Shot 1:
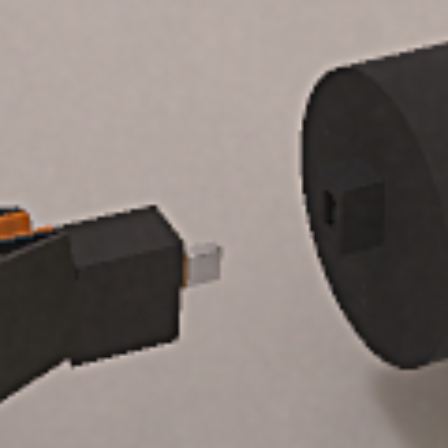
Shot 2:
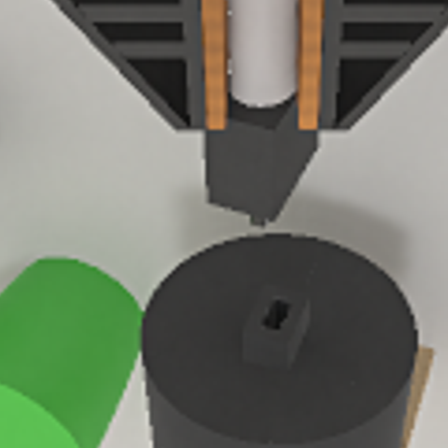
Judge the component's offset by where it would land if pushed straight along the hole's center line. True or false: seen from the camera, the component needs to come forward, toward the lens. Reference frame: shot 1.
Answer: False

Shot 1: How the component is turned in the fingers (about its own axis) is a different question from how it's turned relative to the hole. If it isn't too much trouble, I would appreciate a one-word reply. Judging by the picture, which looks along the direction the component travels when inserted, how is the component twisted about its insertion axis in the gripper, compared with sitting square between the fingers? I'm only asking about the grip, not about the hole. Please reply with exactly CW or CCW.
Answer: CW

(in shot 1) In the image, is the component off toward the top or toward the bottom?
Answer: Bottom

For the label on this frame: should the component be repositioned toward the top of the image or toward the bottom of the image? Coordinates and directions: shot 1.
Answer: Top
